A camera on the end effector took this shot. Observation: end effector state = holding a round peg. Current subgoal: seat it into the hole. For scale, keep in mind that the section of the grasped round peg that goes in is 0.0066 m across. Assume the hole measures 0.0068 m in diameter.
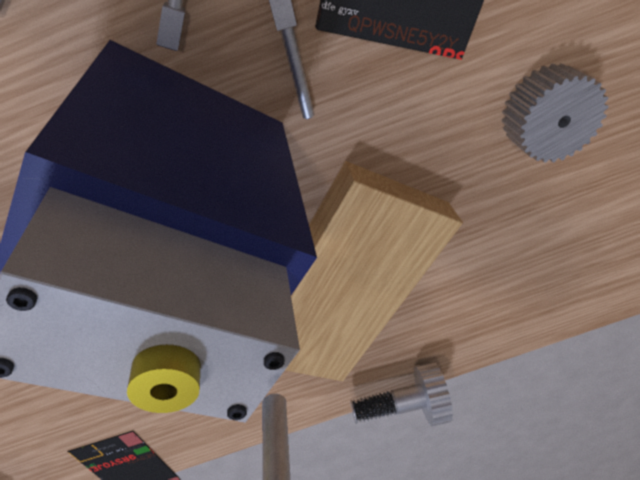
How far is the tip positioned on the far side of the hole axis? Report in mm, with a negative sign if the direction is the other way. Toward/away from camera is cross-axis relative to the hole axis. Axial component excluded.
5.3
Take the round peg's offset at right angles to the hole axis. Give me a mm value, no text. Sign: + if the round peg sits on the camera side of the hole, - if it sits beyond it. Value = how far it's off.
-5.3
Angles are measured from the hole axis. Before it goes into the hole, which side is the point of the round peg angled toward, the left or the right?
It's angled toward the right.
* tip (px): [274, 398]
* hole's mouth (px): [163, 392]
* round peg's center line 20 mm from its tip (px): [276, 470]
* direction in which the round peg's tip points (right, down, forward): [-0.10, -0.59, 0.80]
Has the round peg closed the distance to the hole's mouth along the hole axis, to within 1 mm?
yes
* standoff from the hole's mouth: 0.3 mm
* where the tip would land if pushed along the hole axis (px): [274, 397]
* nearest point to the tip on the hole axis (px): [163, 392]
